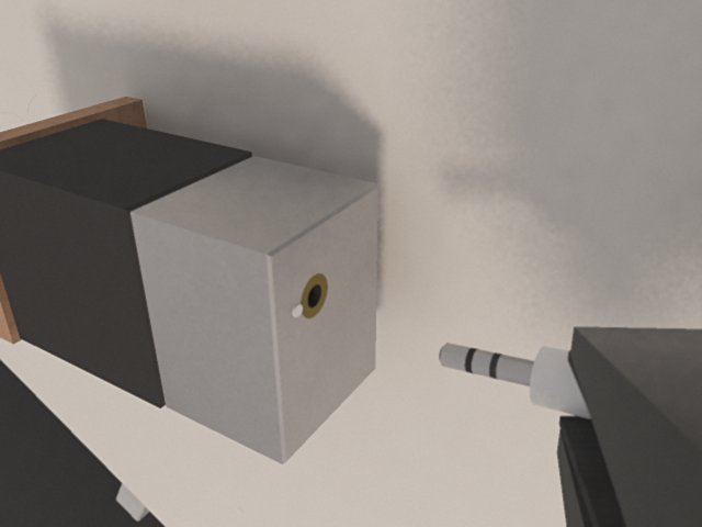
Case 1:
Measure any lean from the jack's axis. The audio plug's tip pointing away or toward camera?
away

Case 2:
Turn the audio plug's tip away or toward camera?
toward

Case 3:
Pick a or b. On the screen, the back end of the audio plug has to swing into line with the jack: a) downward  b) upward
a

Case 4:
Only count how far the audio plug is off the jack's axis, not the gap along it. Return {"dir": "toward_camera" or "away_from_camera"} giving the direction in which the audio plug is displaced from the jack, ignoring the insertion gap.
{"dir": "away_from_camera"}

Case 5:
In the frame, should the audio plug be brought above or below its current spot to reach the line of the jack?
Above

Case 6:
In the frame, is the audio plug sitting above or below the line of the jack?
Below

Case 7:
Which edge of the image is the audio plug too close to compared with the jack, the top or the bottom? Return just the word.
bottom
